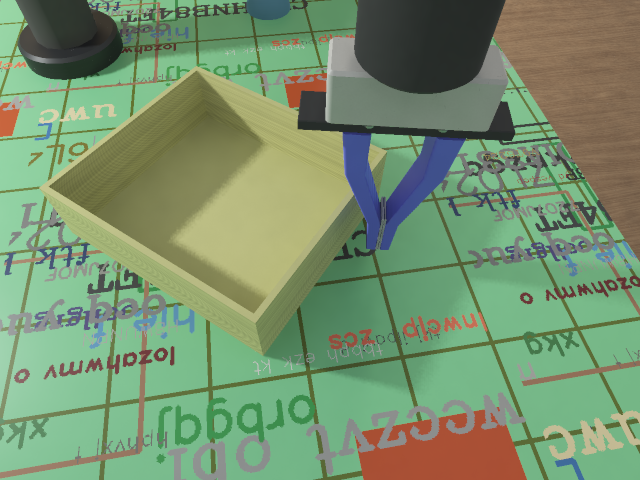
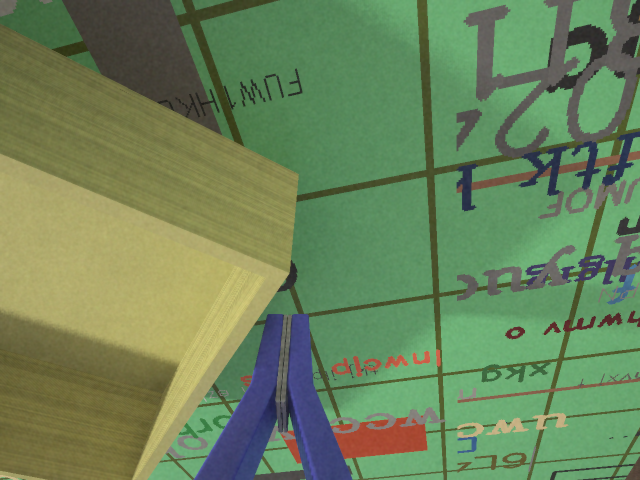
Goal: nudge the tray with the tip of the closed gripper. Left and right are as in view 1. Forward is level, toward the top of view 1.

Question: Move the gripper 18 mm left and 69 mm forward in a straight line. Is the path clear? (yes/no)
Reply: no
